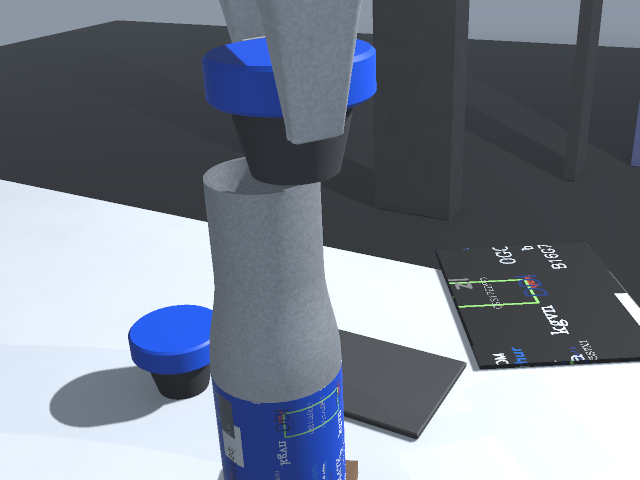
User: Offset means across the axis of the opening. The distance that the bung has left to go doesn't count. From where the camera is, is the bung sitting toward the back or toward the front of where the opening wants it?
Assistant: front
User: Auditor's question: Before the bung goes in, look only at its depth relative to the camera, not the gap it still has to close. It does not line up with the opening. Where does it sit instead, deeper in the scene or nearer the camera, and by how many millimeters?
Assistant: Nearer the camera, 21 mm
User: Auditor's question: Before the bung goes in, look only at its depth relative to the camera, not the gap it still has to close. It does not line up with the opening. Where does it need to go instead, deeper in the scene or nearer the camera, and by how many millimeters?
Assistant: Deeper in the scene, 21 mm
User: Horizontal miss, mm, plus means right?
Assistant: 9 mm
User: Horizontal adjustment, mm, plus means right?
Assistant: -9 mm
